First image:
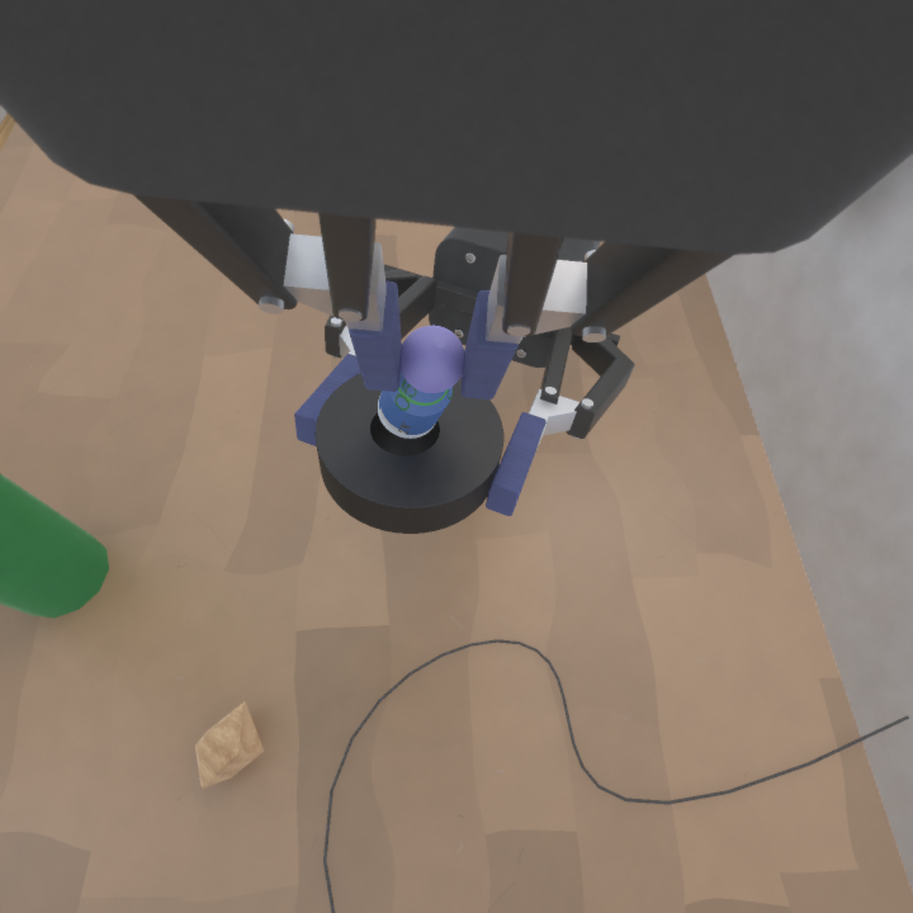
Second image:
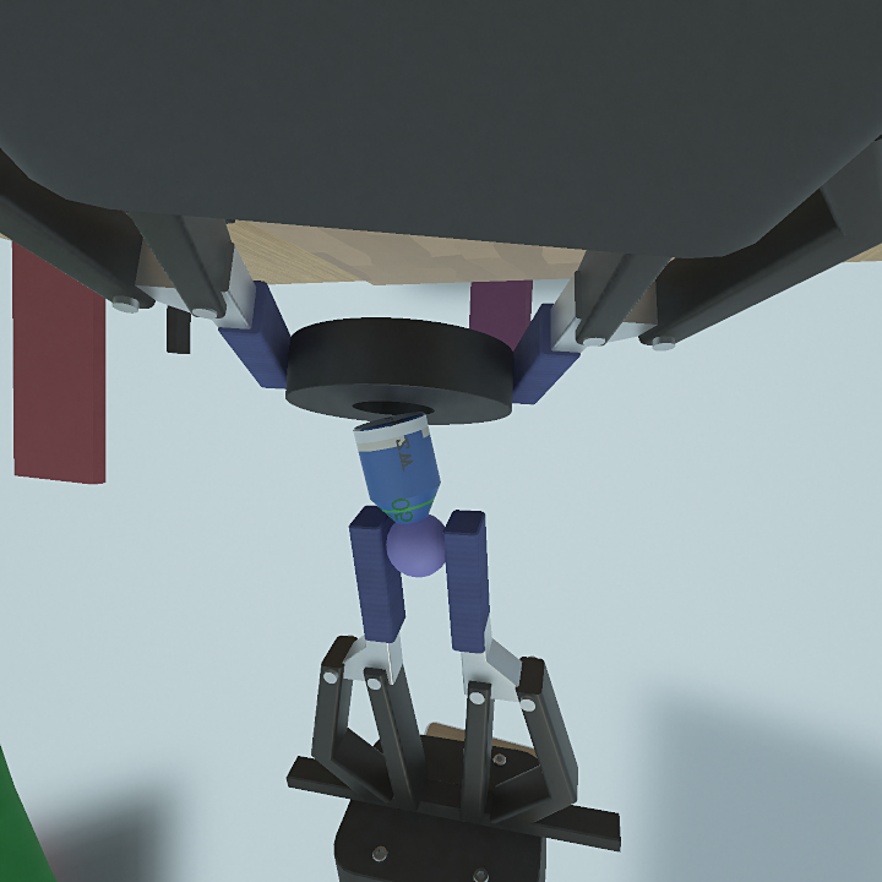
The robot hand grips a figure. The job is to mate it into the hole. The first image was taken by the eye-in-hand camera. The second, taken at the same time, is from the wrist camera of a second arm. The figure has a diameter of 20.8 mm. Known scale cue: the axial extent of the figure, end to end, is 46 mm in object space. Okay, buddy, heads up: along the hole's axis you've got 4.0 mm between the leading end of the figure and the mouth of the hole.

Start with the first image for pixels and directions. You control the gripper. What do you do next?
Swing the figure's rear end 10° to the left and 19° away from the viewer, pivoting on its leading end. Move the figure 4.7 mm toward the viewer. Then guide it straight in.
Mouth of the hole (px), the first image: (405, 428)
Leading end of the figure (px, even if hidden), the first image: (407, 410)
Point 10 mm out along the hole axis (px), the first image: (405, 408)
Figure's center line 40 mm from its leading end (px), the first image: (434, 354)
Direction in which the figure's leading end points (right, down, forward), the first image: [-0.26, 0.30, 0.92]
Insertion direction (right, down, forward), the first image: [-0.09, 0.61, 0.79]
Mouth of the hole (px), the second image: (393, 408)
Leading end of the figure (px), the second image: (389, 420)
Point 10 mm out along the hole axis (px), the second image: (391, 443)
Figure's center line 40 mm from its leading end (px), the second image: (420, 553)
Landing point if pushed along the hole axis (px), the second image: (389, 405)
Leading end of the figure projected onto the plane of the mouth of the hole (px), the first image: (407, 418)

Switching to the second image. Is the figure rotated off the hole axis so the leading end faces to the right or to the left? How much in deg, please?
Left, 16°
